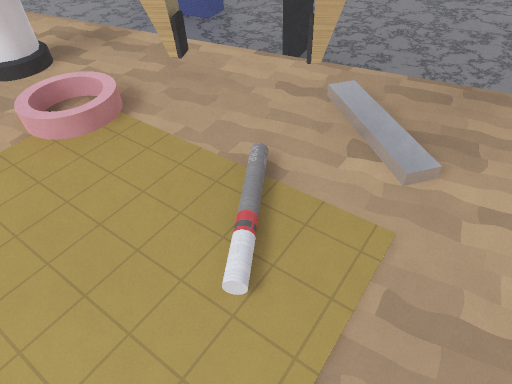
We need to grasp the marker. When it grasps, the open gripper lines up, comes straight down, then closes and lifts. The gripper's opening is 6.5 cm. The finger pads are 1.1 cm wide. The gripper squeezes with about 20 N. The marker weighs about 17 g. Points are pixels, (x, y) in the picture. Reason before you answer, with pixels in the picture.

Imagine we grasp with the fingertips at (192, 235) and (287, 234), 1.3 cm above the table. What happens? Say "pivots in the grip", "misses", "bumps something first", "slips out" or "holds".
Way in: clear.
The fingers overlap it by 0.3 cm from their tips.
They meet a corner or a slope.
That's too steep for friction to hold.
Answer: slips out
